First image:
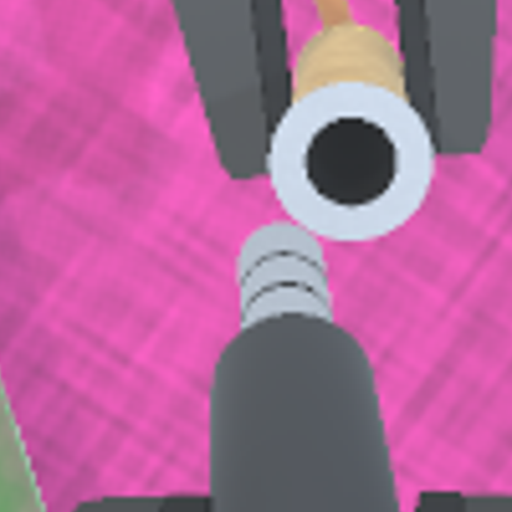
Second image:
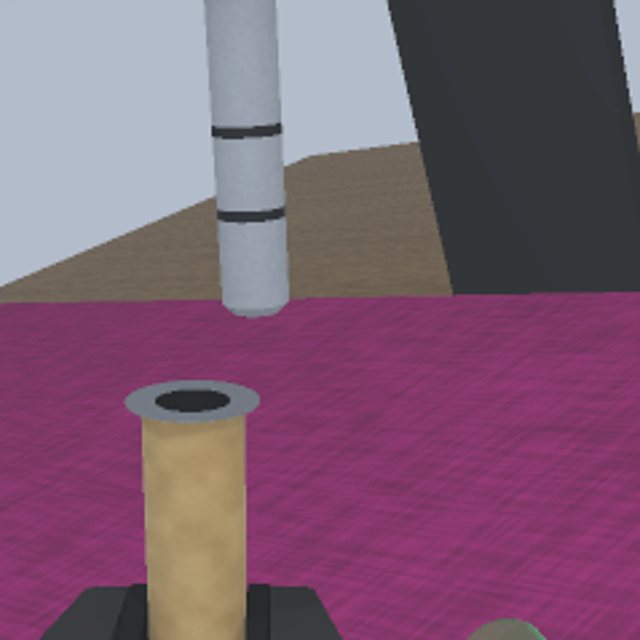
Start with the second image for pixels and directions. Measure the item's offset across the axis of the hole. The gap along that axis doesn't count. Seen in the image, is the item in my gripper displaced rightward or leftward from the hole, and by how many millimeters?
Rightward, 6.1 mm
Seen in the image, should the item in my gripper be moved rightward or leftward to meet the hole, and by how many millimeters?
Leftward, 6.1 mm
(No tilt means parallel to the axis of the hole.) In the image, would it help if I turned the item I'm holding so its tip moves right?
No
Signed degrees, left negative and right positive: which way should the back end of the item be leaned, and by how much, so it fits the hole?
+3°
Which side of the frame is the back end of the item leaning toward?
Left
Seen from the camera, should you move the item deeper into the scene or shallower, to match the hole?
Shallower
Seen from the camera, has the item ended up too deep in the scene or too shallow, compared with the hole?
Too deep
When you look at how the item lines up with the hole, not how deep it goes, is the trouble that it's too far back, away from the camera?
Yes
